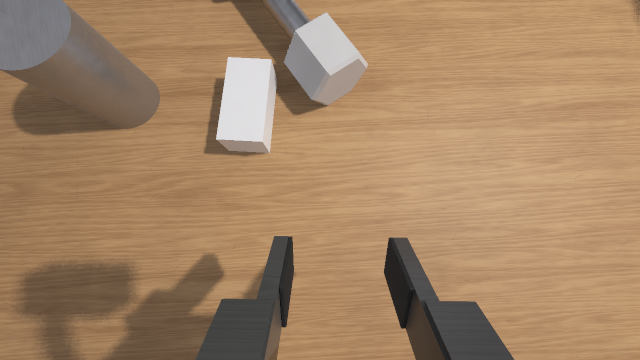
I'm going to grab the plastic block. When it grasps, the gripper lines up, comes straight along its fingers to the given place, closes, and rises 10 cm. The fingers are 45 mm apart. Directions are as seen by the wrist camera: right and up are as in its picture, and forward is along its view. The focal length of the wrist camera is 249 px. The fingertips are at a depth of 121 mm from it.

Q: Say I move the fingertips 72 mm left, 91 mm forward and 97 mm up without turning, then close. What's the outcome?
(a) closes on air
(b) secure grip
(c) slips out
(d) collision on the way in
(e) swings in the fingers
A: b
